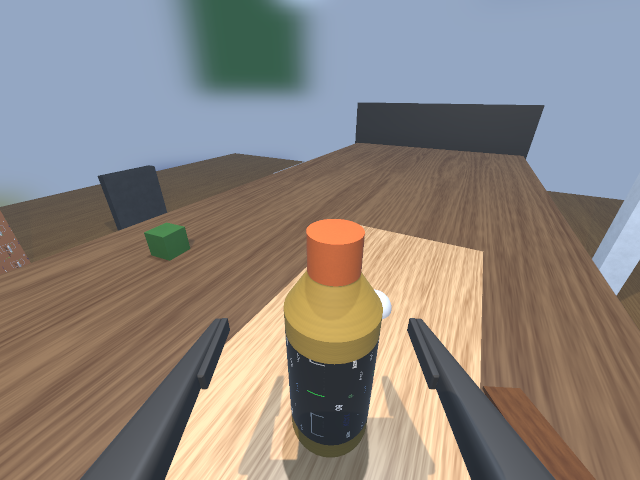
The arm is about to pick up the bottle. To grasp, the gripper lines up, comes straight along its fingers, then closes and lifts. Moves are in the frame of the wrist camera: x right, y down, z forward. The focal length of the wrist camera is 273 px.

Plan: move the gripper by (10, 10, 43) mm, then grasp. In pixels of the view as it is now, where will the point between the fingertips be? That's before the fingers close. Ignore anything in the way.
(337, 317)

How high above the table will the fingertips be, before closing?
98 mm

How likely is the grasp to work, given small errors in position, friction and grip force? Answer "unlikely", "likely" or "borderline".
likely

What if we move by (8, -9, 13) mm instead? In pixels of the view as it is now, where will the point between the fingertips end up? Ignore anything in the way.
(336, 293)

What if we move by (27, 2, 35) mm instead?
(370, 307)
